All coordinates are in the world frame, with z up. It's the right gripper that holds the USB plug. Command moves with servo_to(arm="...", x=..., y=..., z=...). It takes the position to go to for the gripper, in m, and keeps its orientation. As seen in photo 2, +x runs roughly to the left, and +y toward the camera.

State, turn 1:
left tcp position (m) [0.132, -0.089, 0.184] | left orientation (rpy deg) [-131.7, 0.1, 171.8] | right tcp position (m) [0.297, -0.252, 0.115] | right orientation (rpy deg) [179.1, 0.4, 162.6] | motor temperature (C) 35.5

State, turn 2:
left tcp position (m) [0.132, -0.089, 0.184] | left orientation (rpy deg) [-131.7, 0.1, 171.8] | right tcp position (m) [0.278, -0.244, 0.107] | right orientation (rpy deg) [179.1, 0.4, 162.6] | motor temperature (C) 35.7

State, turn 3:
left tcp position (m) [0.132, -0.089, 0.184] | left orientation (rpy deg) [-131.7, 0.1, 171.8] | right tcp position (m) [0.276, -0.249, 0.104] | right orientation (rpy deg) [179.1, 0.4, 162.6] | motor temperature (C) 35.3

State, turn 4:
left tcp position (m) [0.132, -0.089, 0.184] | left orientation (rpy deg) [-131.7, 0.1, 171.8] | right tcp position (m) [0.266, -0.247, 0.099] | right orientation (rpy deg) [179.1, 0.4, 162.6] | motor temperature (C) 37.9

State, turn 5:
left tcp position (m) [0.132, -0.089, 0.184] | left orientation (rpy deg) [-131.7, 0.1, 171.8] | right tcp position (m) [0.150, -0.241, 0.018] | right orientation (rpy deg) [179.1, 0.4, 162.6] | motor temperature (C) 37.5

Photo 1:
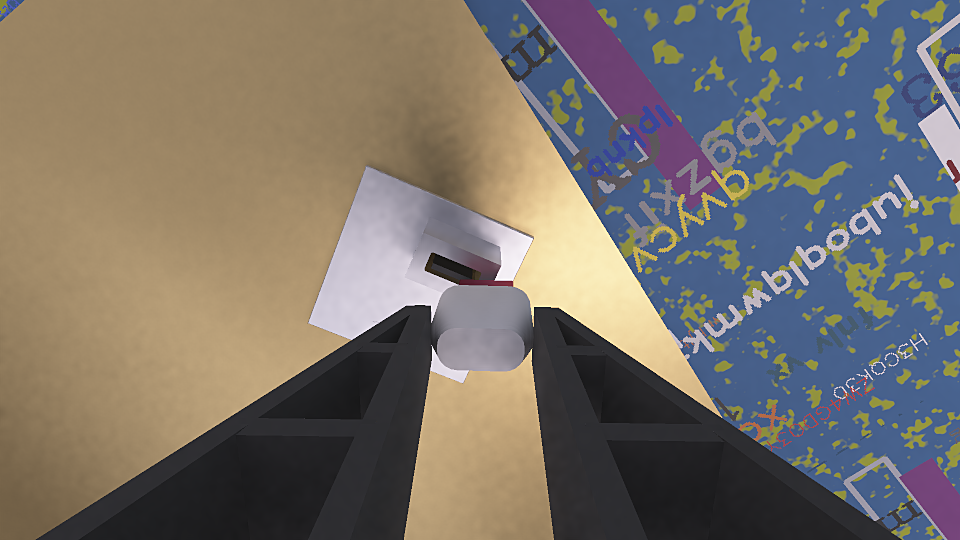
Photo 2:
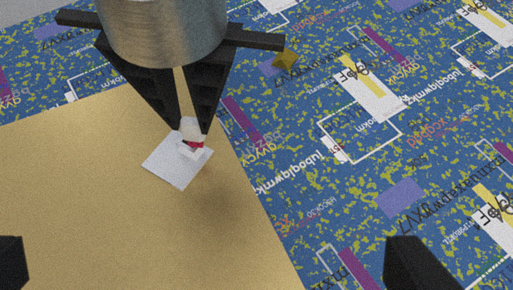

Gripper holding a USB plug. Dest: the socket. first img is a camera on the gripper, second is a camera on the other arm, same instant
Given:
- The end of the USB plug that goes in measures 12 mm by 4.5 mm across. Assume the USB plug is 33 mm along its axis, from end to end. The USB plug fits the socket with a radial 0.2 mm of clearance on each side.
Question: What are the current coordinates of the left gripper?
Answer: [0.132, -0.089, 0.184]
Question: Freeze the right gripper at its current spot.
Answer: servo_to(arm="right", x=0.150, y=-0.241, z=0.018)
